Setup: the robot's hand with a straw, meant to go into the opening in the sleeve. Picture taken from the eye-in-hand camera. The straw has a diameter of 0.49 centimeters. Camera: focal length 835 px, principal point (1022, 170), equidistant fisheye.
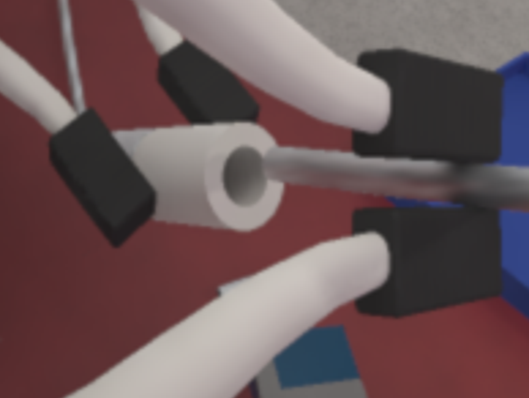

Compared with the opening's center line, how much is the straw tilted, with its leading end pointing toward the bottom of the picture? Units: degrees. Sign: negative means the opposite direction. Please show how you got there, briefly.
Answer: Leading end at (274, 163)
30 mm back along its center line: (404, 177)
If it were straight, that would be at (399, 164)
The difference has a component of 13.6 px toward the bottom of the picture
At about 8.28 px/mm, that's 13.6 / 8.28 = 1.6 mm
Its rear end leans asin(1.6 / 30) = 3° that way, so its leading end points toward the top of the picture
Answer: -3

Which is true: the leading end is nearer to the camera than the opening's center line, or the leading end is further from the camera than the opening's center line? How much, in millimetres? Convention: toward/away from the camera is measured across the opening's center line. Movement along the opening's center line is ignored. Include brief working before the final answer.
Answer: Leading end at (274, 163), opening at (245, 176)
Gap along the axis ≈ 7.2 mm
Pushed straight in, it lands at (251, 163)
Its miss has a component of 5.9 px further from the camera
Scale that way ≈ 5.1 px/mm
Offset = 5.9 / 5.1 = 1.2 mm
Answer: further, 1.2 mm

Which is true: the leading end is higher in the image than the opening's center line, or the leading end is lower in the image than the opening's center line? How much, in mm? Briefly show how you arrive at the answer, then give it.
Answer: Leading end at (274, 163), opening at (245, 176)
Gap along the axis ≈ 7.2 mm
Pushed straight in, it lands at (251, 163)
Its miss has a component of 13.1 px toward the top of the picture
Scale that way ≈ 6.91 px/mm
Offset = 13.1 / 6.91 = 1.9 mm
Answer: higher, 1.9 mm

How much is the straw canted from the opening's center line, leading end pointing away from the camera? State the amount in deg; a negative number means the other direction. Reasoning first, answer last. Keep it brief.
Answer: Leading end at (274, 163)
30 mm back along its center line: (404, 177)
If it were straight, that would be at (399, 164)
The difference has a component of 6.1 px further from the camera
At about 5.63 px/mm, that's 6.1 / 5.63 = 1.1 mm
Its rear end leans asin(1.1 / 30) = 2° that way, so its leading end points nearer to the camera
Answer: -2

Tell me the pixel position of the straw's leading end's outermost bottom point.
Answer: (274, 181)

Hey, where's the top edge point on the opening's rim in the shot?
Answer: (246, 145)

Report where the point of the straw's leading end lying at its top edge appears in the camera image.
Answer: (275, 146)

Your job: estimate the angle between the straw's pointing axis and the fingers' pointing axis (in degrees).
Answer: 84°

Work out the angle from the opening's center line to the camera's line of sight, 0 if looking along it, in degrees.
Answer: 31°

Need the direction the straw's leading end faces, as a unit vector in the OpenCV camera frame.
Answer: [-1.00, -0.06, 0.06]

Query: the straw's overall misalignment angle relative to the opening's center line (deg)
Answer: 4°
